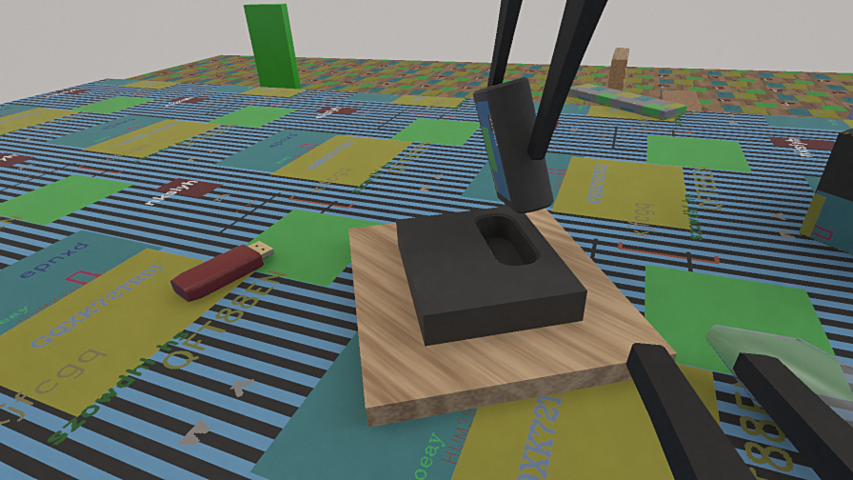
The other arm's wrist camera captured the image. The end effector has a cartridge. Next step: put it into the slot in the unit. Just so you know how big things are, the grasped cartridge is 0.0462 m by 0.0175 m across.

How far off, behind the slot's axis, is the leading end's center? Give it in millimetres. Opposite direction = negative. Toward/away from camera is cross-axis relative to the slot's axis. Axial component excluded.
3
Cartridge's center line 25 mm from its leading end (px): (512, 147)
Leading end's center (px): (524, 201)
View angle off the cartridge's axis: 76°
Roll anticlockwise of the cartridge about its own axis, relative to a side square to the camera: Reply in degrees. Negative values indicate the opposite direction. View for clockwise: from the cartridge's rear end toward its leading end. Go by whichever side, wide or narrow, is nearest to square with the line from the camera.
12
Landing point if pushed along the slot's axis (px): (521, 235)
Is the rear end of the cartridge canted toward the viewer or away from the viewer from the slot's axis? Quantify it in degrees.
12° away
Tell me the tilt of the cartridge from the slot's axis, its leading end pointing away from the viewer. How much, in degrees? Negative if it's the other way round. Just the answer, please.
-12
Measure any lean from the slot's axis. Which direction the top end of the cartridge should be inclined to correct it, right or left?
It should be inclined to the right.
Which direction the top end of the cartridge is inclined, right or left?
It is inclined to the left.
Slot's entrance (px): (504, 236)
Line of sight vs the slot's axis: 60°
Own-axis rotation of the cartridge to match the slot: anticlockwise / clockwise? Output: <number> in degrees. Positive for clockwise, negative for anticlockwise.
-4
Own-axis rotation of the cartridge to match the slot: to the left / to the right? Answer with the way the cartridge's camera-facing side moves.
Right
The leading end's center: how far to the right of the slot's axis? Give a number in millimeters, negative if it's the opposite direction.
8
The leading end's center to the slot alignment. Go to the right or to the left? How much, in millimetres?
8 mm left
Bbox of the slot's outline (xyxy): [476, 214, 537, 263]
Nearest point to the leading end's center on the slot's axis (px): (506, 202)
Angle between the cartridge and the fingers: 33°
